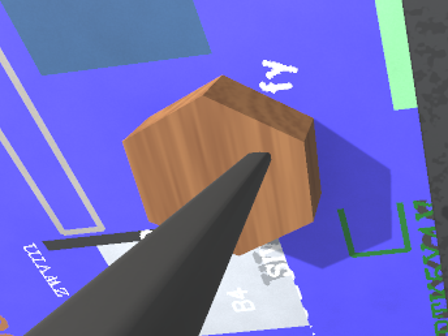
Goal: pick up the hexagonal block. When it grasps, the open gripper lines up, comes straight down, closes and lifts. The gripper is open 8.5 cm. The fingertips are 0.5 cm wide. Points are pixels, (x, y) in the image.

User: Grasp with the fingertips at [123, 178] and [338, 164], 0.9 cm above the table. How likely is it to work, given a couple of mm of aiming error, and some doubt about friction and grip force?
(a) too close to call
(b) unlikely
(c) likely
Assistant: c
